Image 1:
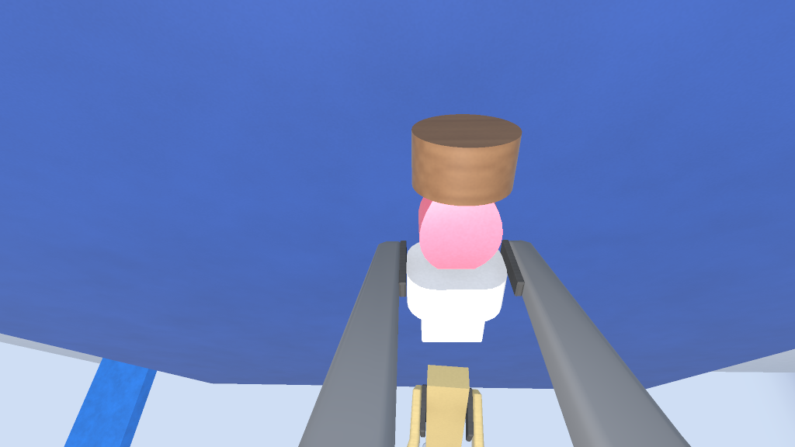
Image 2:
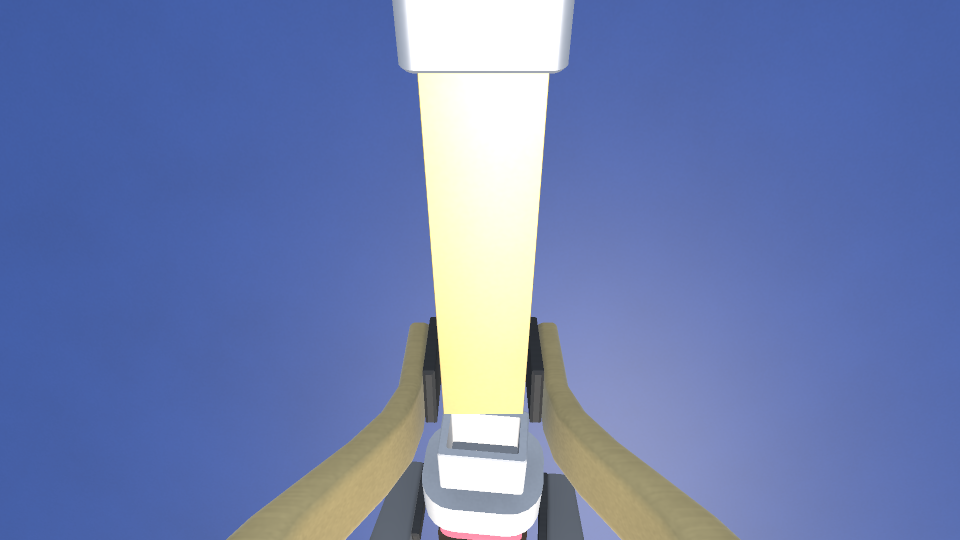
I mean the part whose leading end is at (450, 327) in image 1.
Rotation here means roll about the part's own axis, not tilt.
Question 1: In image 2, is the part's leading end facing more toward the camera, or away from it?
toward
